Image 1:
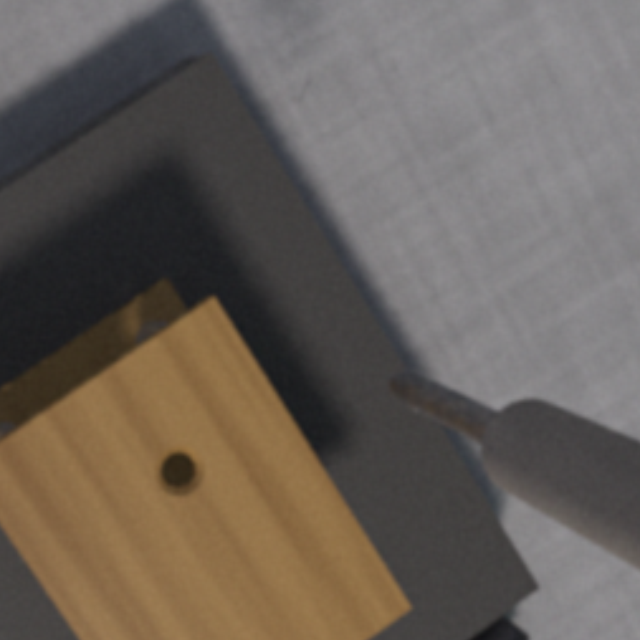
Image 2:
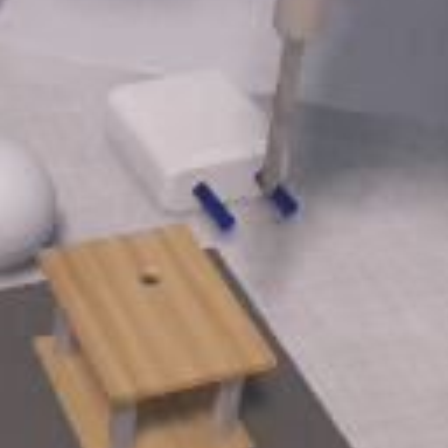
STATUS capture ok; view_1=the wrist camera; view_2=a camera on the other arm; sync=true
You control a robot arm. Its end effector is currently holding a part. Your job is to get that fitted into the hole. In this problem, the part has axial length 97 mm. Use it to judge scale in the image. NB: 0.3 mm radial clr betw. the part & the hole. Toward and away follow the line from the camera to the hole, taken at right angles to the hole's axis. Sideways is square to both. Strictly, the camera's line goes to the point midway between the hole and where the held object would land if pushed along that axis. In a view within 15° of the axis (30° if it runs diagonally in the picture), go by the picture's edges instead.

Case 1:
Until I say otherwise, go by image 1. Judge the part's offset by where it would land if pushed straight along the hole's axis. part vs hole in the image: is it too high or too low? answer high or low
high
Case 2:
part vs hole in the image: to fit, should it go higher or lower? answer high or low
low
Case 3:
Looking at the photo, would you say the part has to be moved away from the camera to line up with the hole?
No
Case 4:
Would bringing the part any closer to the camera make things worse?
No
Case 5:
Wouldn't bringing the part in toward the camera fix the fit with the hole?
Yes
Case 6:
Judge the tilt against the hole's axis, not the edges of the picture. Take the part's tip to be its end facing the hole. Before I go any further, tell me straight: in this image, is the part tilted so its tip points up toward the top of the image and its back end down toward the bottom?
Yes
